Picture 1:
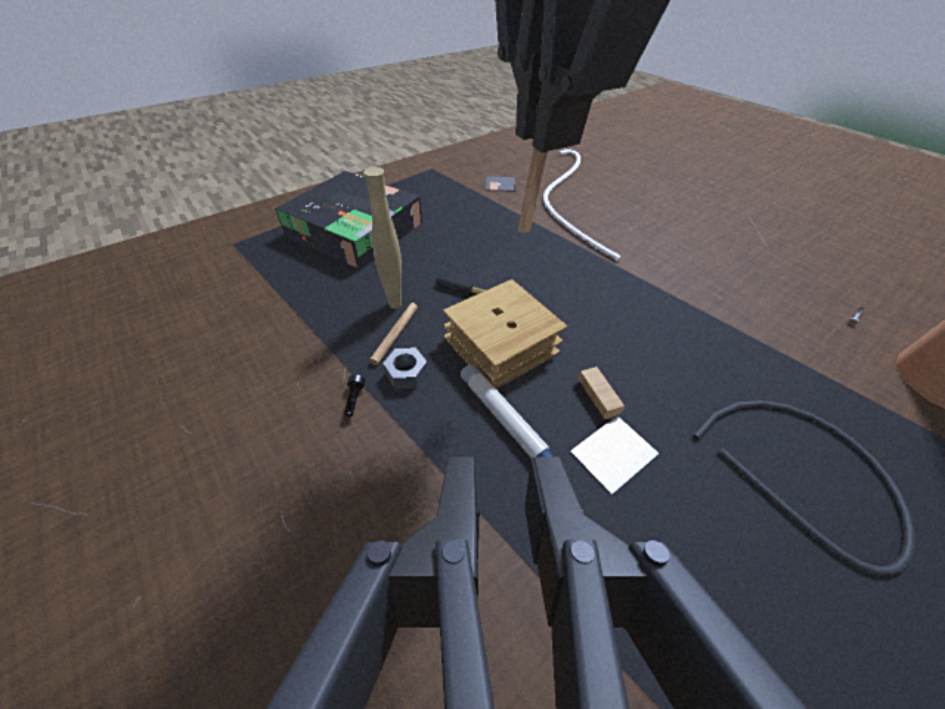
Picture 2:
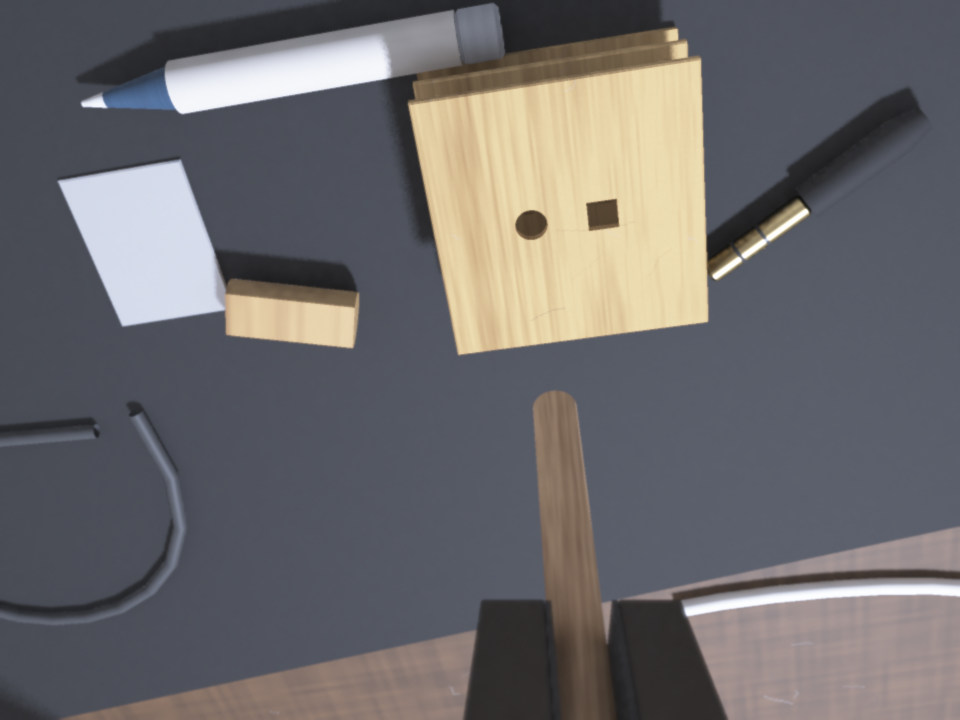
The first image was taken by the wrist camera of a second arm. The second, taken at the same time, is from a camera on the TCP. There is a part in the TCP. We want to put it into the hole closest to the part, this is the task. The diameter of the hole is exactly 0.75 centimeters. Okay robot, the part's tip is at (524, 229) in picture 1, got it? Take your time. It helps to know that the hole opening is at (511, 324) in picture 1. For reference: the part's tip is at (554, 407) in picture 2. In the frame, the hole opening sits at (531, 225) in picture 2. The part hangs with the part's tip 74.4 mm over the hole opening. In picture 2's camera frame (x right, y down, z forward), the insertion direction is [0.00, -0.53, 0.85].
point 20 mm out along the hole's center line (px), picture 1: (515, 303)
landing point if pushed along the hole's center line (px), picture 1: (509, 325)
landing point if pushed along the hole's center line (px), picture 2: (533, 219)
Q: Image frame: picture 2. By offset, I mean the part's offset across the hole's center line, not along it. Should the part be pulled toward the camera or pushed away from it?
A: pushed
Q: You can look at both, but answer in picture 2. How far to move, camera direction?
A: 1.3 mm away from the camera.
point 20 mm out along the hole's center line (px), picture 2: (535, 263)
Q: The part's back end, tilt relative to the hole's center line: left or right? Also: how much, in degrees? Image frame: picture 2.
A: 1° left
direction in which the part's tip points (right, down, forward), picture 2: [0.00, -0.58, 0.82]
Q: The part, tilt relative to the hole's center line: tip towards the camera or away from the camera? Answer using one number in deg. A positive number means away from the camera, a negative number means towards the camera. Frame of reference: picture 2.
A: -3
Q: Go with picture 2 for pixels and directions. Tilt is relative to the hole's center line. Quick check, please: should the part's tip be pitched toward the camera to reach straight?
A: No
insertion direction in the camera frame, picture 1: [-0.01, 0.65, 0.76]
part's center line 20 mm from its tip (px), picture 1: (531, 193)
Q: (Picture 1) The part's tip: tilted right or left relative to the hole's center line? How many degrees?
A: 3° left
